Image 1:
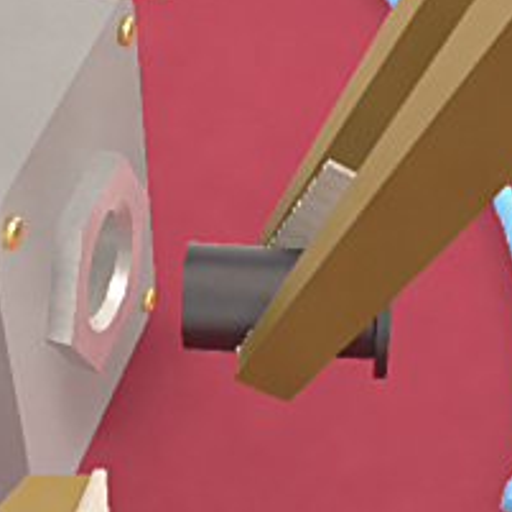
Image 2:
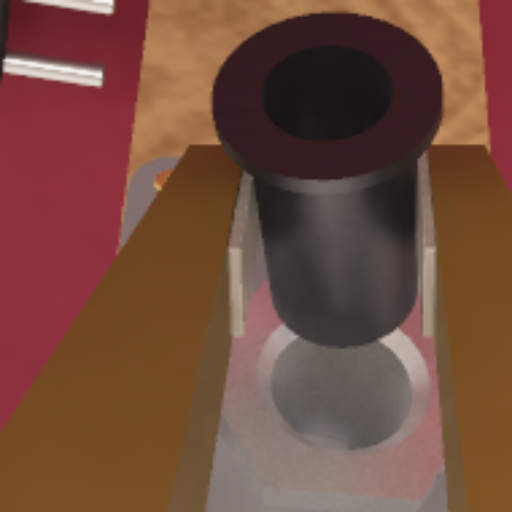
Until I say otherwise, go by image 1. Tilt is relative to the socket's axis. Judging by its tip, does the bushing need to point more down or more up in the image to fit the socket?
up
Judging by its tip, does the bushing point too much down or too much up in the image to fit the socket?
down
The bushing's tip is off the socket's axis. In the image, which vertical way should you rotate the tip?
Up
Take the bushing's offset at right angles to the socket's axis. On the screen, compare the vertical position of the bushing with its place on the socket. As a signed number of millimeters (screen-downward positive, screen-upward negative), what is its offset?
+2 mm
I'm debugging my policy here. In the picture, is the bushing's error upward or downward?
Downward
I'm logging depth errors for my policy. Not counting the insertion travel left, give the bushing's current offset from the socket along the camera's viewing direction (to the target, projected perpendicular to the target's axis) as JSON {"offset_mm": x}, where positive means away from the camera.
{"offset_mm": 5}
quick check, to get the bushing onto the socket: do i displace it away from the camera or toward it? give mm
toward the camera, 5 mm
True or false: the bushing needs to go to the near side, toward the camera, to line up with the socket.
True
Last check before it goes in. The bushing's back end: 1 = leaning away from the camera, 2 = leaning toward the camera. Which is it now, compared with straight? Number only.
1
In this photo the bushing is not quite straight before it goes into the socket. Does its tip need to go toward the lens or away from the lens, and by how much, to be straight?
Away from the lens, 8.3°
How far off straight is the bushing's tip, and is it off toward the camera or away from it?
8.3°, toward the camera
